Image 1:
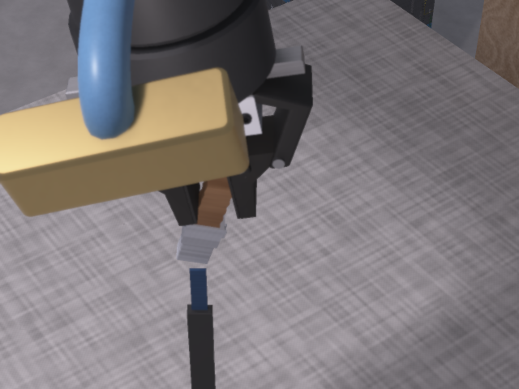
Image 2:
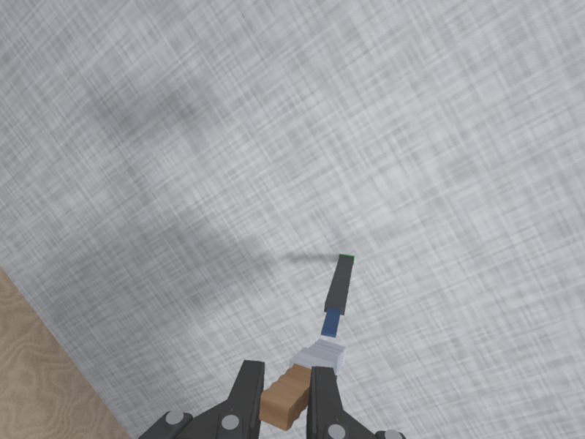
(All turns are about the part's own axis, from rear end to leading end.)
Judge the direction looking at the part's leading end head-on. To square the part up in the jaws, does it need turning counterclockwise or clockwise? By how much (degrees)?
clockwise, 3 degrees
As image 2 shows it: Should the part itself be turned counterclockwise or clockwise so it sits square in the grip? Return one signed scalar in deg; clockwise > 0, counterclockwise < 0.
-3
